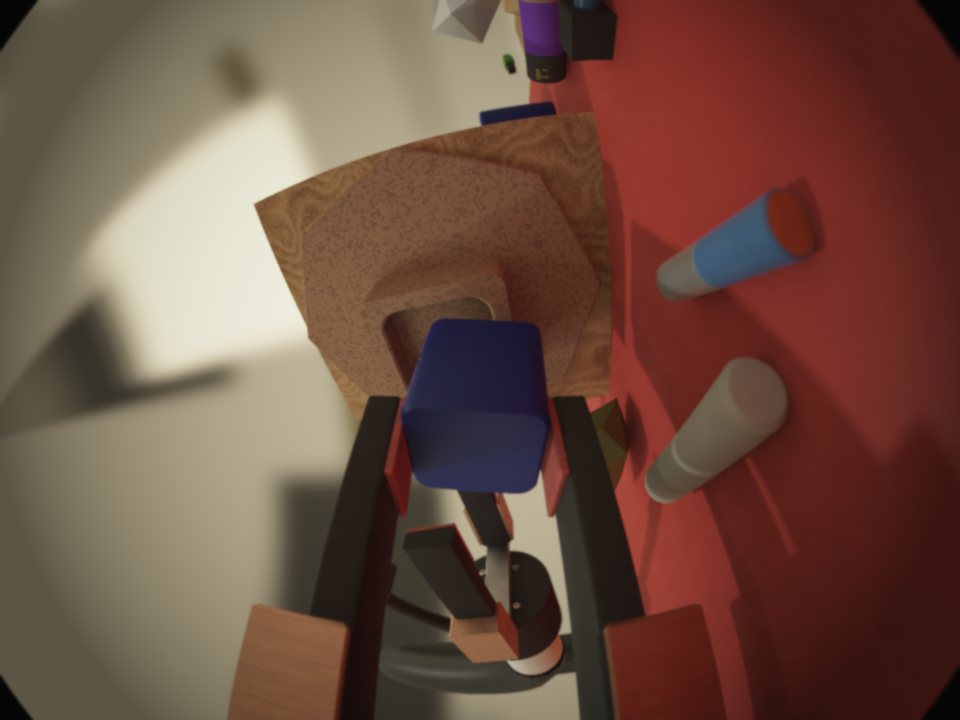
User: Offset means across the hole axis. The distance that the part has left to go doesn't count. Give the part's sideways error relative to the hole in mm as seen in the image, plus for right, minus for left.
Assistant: +15.8 mm
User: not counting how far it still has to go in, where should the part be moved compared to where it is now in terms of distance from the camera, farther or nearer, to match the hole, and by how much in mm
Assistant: farther, 3.7 mm
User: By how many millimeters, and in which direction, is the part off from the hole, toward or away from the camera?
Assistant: 3.7 mm toward the camera
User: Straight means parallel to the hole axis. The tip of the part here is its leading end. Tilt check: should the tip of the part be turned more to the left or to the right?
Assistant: left
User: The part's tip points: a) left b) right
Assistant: b
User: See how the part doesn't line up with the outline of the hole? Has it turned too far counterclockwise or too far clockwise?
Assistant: clockwise
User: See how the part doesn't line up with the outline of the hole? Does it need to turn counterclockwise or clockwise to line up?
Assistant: counterclockwise
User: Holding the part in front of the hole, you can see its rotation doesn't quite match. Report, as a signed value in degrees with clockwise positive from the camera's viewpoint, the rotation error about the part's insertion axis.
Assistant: +12 degrees
